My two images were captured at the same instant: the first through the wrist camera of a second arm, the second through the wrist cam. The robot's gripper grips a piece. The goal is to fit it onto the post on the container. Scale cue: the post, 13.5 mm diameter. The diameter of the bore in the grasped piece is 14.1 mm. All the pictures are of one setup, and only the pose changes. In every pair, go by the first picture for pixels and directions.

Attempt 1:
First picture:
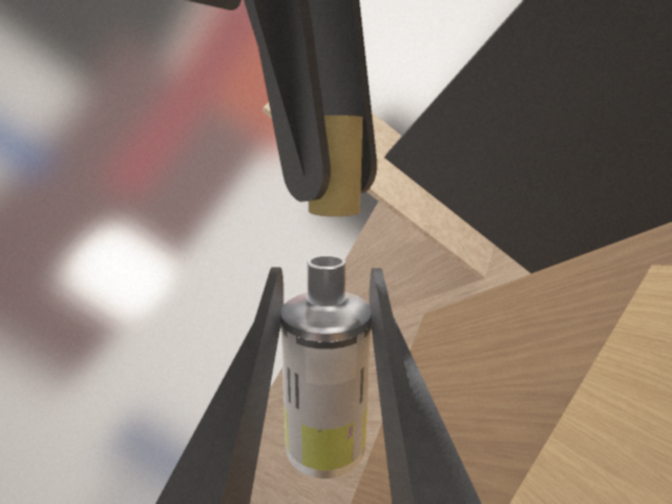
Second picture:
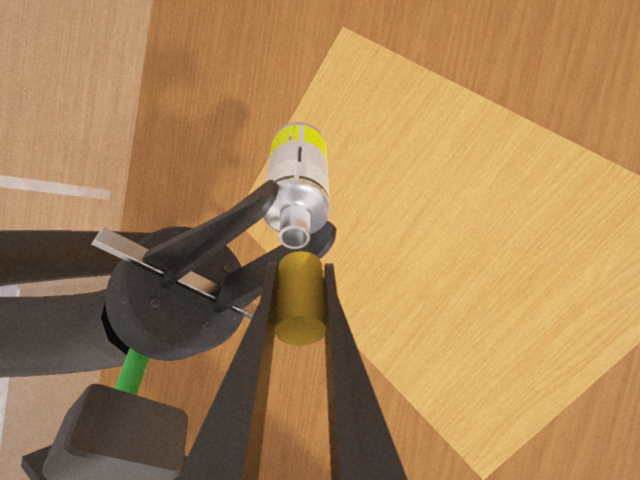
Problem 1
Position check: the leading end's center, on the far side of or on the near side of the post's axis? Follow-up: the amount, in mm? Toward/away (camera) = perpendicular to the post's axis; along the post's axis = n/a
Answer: Far side, 2 mm
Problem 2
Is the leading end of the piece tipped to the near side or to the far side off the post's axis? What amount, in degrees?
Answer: Near side, 2.0°
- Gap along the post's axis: 17 mm

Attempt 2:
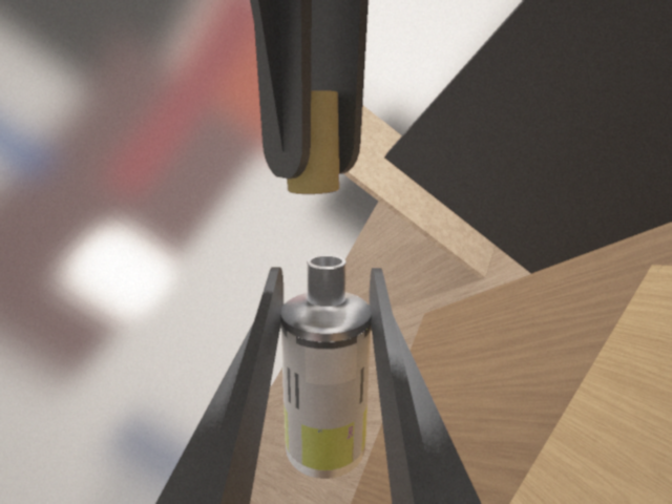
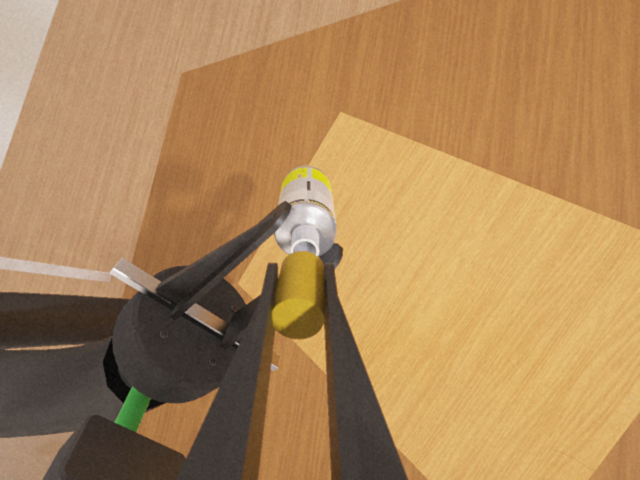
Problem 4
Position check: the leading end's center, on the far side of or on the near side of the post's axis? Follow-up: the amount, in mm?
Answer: Far side, 4 mm
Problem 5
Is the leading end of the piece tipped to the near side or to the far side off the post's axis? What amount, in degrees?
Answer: Far side, 0.7°
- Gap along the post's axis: 24 mm

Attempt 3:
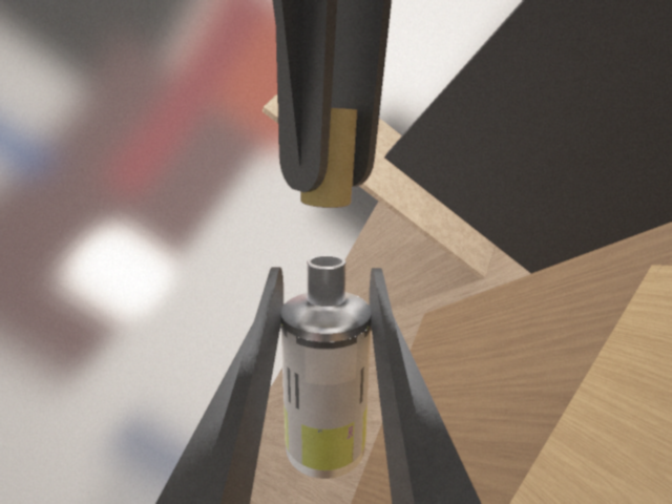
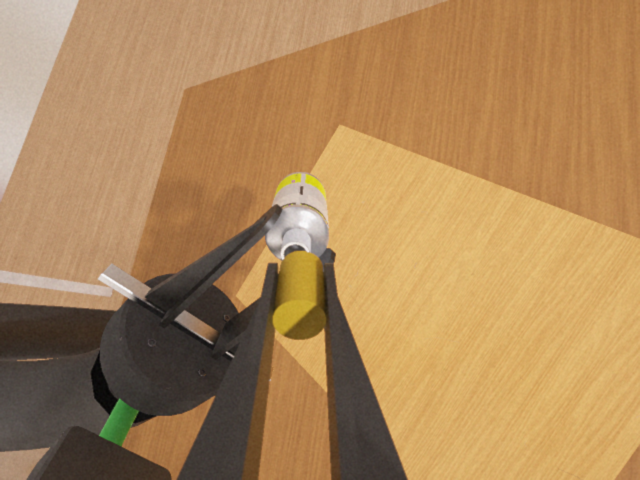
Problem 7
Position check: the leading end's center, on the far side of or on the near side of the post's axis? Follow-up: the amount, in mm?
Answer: Far side, 6 mm
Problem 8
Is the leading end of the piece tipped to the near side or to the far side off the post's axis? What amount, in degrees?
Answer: Far side, 1.6°
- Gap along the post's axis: 19 mm

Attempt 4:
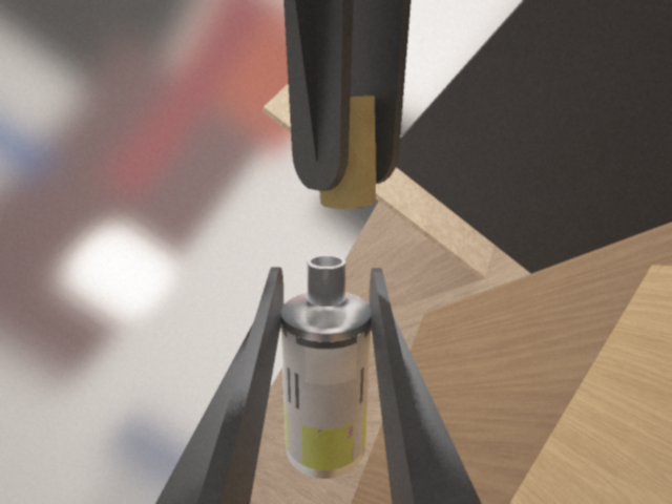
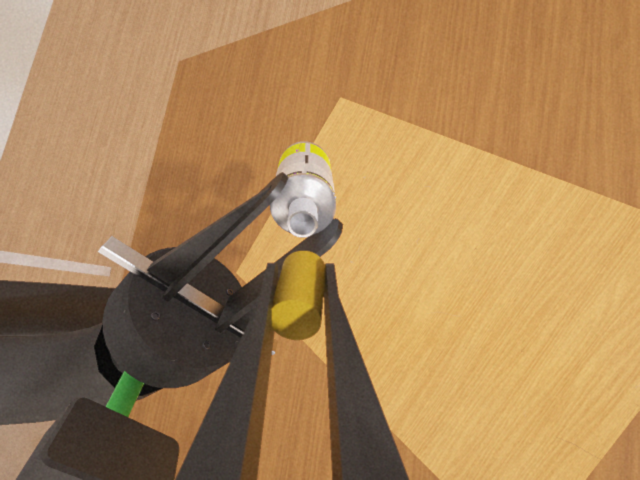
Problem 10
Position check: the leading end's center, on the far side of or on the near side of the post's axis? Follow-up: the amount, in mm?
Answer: Near side, 6 mm
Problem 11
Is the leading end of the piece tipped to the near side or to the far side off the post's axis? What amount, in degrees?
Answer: Far side, 3.3°
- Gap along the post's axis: 22 mm

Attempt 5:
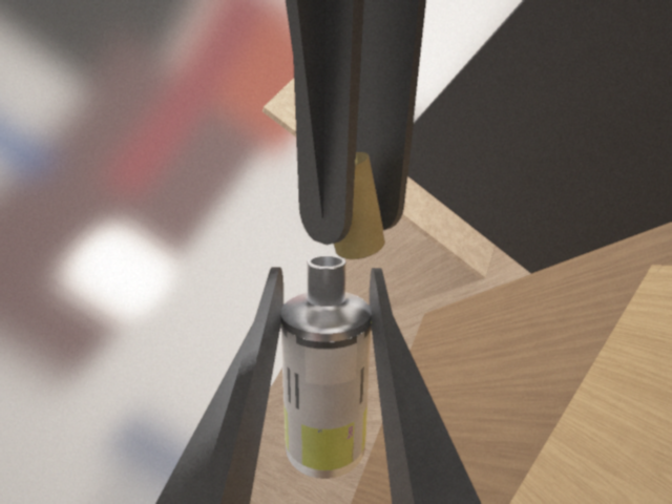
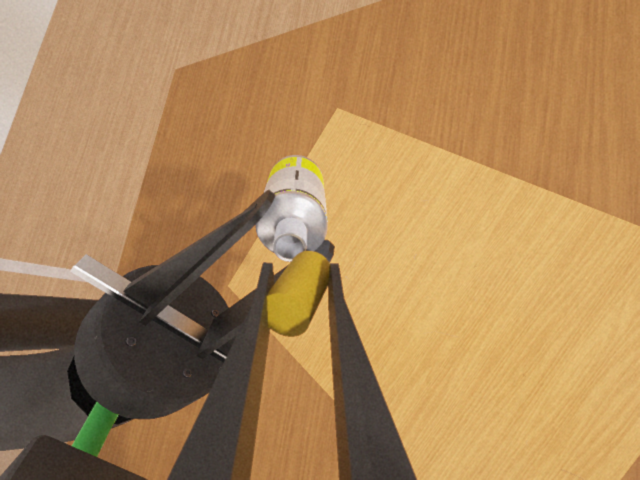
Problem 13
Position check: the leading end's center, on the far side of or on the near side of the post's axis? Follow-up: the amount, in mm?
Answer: Far side, 1 mm
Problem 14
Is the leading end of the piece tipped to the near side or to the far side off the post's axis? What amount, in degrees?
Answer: Far side, 11.3°
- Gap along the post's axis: 5 mm

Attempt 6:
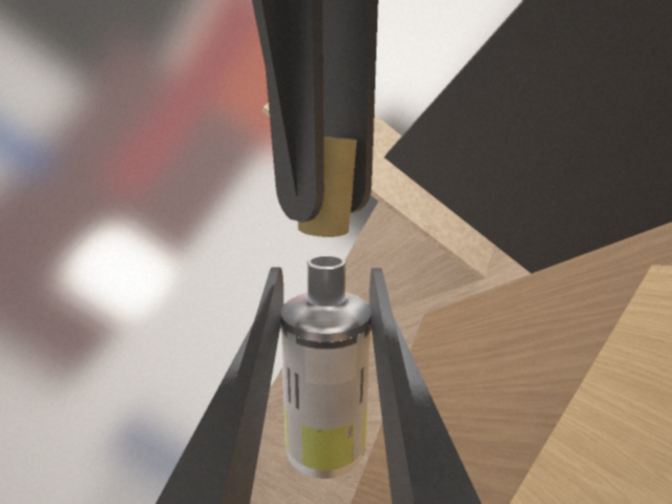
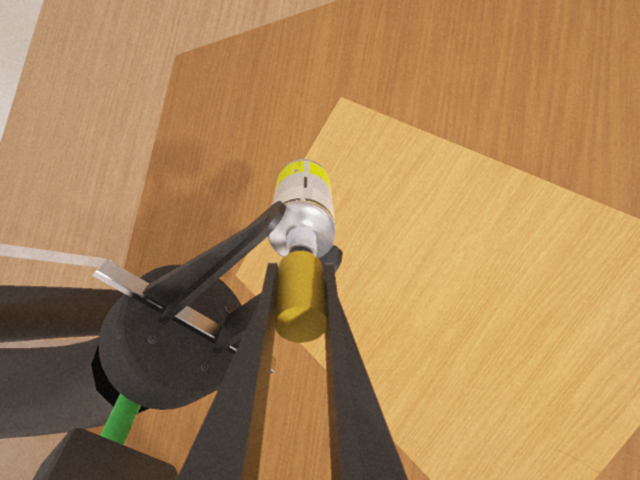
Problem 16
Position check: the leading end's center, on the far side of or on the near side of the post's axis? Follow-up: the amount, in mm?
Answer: Far side, 1 mm
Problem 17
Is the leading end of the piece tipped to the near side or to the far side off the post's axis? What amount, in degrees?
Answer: Far side, 0.4°
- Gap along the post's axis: 11 mm
